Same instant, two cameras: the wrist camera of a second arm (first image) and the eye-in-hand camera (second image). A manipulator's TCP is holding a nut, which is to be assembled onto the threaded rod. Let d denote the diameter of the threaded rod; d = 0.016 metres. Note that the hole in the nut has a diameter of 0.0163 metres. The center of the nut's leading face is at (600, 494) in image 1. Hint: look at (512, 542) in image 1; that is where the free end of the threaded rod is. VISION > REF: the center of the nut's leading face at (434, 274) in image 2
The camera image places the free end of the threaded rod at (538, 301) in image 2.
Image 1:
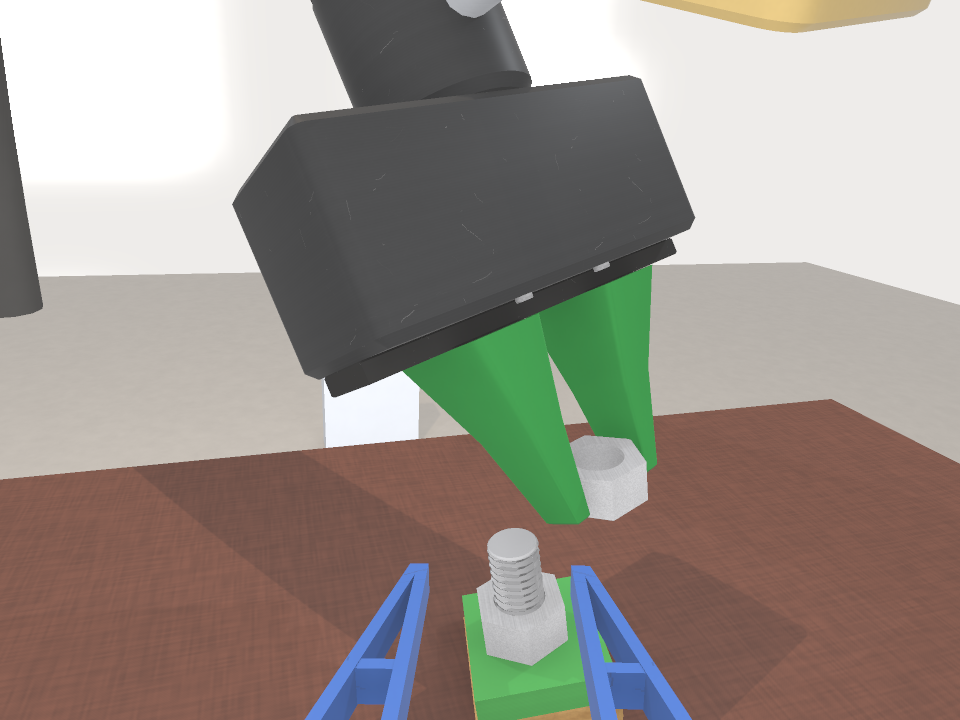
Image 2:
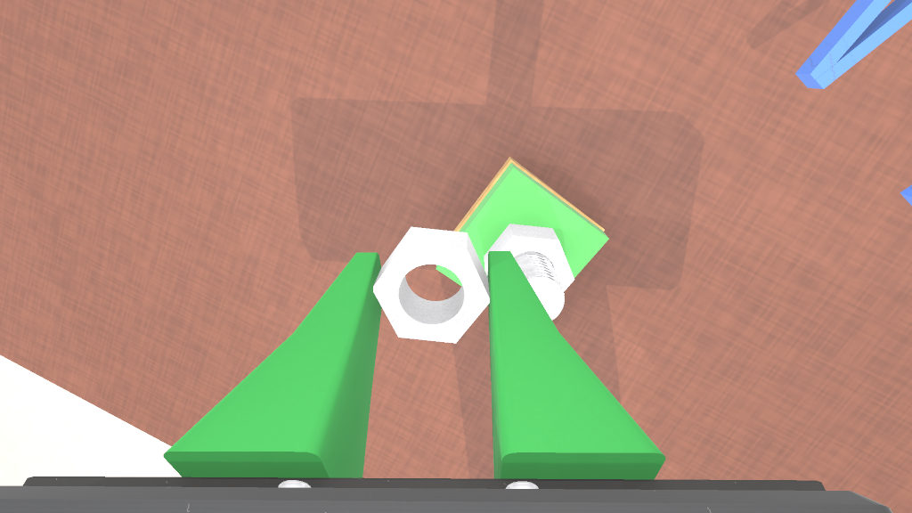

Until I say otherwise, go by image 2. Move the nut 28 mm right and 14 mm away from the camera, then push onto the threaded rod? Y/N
Yes. It's already straight, so go ahead.
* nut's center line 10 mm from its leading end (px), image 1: (598, 467)
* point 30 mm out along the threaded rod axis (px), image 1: (500, 455)
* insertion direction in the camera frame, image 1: [0.13, 0.93, 0.36]
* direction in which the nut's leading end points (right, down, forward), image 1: [0.13, 0.93, 0.35]
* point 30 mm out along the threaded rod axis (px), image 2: (554, 357)
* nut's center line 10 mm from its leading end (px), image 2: (432, 289)
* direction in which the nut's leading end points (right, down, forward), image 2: [0.03, -0.35, 0.94]
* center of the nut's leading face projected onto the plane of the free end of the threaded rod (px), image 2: (436, 266)
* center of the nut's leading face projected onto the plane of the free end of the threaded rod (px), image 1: (601, 510)

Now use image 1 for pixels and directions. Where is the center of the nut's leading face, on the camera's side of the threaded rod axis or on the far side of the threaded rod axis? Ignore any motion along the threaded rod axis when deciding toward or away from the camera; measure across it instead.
far side

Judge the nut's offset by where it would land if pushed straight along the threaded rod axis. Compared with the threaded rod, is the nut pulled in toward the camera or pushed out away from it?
Pushed out
